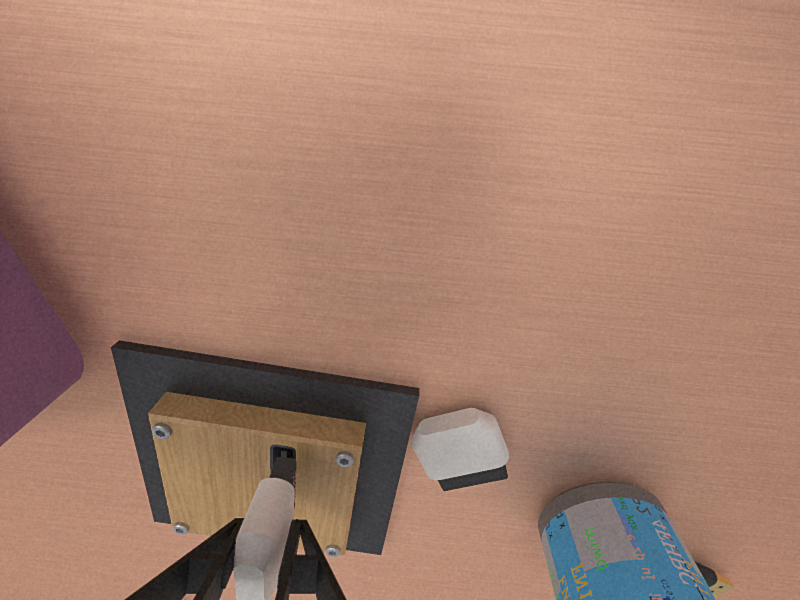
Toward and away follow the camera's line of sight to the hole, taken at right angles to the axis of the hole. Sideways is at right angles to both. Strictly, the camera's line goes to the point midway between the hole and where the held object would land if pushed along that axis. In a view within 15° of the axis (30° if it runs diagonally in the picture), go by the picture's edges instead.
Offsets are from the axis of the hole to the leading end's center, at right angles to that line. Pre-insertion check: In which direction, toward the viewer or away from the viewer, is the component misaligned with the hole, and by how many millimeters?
Toward the viewer, 5.6 mm
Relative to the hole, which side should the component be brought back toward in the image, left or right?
Left
